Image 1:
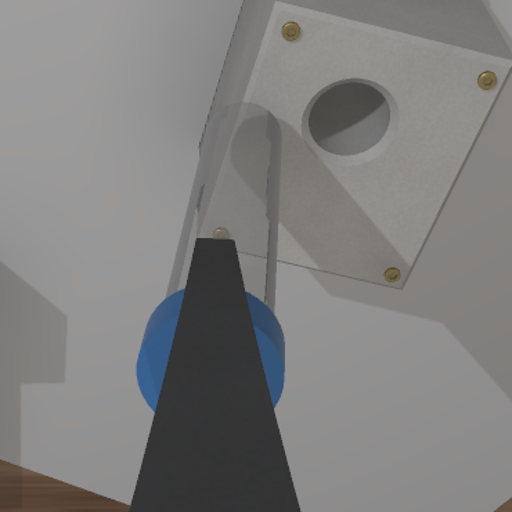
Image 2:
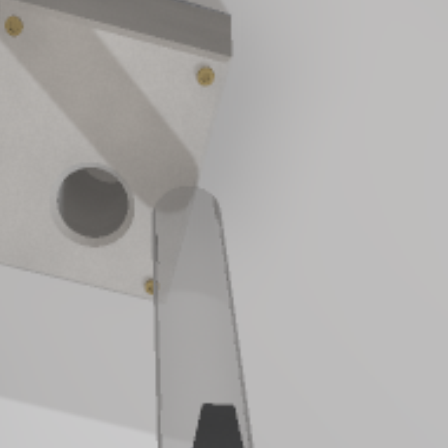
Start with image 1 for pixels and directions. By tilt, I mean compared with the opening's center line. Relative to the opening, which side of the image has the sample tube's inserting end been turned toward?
Right
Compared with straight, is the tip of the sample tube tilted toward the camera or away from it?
The tip is tilted 9° away from the camera.
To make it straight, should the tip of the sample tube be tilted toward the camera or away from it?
The tip should be tilted 9° toward the camera.
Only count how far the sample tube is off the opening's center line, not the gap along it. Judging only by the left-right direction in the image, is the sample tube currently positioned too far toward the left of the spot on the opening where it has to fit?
Yes
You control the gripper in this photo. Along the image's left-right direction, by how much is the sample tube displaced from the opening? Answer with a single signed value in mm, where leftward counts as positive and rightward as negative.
+26 mm
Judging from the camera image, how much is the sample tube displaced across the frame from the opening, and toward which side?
26 mm toward the left
